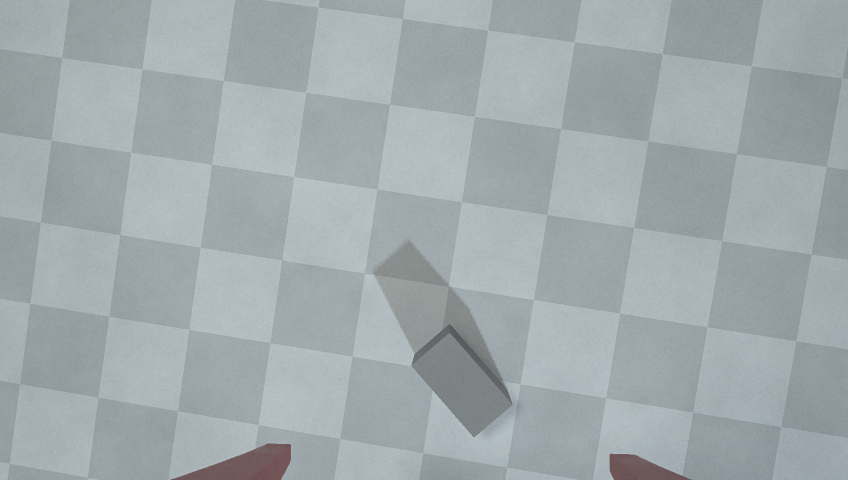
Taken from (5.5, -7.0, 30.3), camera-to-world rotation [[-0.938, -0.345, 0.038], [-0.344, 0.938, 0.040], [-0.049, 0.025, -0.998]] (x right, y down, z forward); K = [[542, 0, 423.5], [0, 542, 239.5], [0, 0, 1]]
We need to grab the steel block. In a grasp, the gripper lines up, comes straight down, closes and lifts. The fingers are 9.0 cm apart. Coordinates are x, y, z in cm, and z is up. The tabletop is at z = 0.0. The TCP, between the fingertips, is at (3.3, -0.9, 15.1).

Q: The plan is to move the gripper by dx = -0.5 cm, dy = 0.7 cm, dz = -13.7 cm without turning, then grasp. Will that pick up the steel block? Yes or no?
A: Yes

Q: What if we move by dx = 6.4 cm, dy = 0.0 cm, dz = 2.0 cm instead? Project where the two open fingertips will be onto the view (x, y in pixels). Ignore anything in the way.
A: (34, 393) and (385, 402)

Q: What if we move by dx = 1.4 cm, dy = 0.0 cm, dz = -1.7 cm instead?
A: (266, 413) and (550, 420)

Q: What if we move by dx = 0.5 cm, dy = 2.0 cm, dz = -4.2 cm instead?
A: (293, 448) and (541, 455)
